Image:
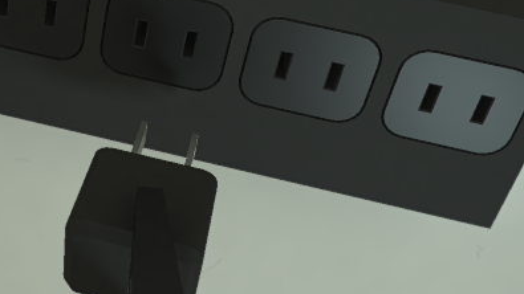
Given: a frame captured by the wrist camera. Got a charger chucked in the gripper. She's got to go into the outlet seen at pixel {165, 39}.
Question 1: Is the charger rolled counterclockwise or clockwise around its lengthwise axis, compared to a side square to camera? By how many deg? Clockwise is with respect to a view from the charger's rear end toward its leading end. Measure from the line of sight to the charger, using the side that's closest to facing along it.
Counterclockwise, 5°
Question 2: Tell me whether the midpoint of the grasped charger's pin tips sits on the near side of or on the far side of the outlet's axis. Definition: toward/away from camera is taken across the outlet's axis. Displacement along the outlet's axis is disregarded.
Far side
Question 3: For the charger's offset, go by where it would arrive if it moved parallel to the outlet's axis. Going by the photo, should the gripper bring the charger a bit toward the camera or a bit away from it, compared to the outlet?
A bit toward the camera, 18 mm.
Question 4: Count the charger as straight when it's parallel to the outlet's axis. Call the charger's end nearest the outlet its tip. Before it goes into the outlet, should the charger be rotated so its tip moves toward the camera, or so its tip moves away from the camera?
It should be rotated so its tip moves away from the camera.
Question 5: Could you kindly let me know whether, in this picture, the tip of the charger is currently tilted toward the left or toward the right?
The tip is tilted toward the right.
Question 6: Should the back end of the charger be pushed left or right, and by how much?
Right, 3°
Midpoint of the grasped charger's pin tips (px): x=168, y=135
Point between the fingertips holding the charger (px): x=141, y=244
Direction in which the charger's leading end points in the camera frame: [0.23, -0.54, 0.81]
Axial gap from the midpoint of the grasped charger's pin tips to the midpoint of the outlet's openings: 14 mm
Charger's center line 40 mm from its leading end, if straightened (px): x=143, y=253
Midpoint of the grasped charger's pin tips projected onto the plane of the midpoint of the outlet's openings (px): x=175, y=105
